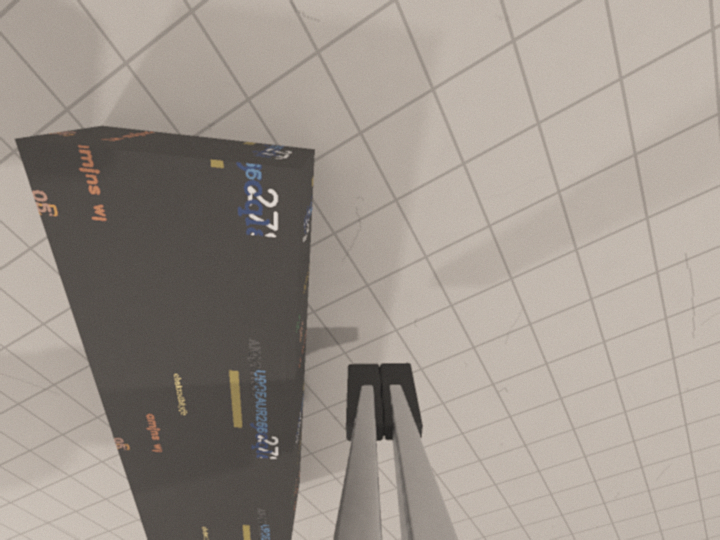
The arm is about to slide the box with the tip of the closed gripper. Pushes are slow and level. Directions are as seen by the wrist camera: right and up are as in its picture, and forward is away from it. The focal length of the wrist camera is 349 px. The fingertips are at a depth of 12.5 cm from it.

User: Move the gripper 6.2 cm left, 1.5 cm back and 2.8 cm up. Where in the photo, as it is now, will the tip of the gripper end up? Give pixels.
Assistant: (185, 296)

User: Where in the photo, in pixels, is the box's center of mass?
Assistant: (216, 382)

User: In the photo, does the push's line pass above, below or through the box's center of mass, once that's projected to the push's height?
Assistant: Above it

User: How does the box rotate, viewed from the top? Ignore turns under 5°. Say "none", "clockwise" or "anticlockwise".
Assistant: anticlockwise
